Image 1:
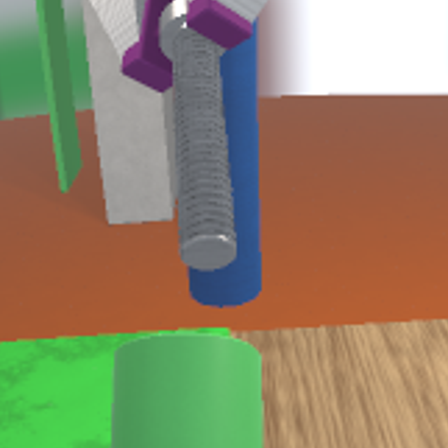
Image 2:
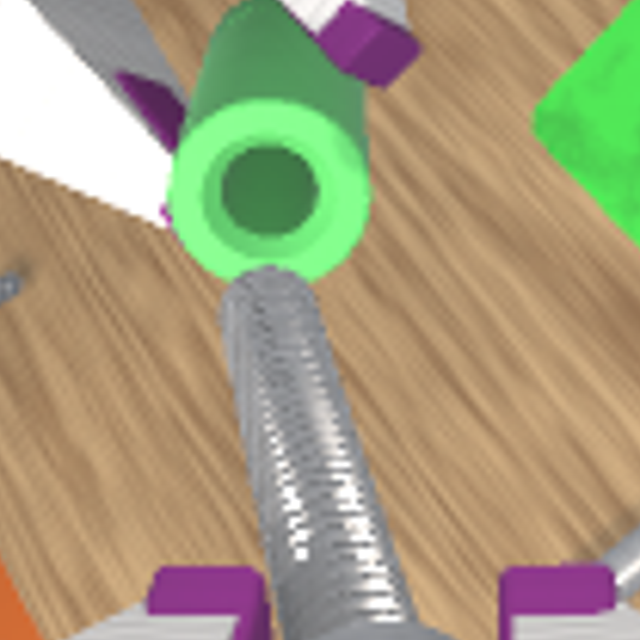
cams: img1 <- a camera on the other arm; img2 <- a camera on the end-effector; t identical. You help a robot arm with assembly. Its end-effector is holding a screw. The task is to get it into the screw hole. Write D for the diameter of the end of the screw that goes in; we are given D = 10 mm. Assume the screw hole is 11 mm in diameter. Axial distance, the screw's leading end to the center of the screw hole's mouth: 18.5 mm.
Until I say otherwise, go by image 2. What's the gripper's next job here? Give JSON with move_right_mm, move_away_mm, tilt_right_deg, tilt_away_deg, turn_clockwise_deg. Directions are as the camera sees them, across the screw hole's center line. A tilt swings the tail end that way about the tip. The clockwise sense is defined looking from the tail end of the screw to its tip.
{"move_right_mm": -1.0, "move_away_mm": -4.3, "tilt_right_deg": -9, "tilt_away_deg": -1, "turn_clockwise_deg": 0}
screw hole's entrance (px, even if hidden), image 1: x=187, y=356
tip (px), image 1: x=208, y=255
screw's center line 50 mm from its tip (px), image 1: x=195, y=62
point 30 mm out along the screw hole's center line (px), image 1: x=190, y=186
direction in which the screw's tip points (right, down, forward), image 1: [0.09, 0.88, -0.46]
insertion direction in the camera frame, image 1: [0.02, 0.94, -0.33]
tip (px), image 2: x=267, y=307
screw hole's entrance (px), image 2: x=268, y=197
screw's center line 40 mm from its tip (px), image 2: x=328, y=549
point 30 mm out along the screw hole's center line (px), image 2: x=255, y=318
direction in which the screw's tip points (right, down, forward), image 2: [-0.25, -0.42, 0.87]
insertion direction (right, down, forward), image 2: [-0.10, -0.40, 0.91]
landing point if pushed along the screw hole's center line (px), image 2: x=274, y=235
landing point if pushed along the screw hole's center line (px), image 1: x=208, y=362
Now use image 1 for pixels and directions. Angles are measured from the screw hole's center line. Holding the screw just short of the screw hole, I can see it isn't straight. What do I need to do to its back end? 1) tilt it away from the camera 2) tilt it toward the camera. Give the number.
2
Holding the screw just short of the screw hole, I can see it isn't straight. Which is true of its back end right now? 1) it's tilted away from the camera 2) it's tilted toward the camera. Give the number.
1
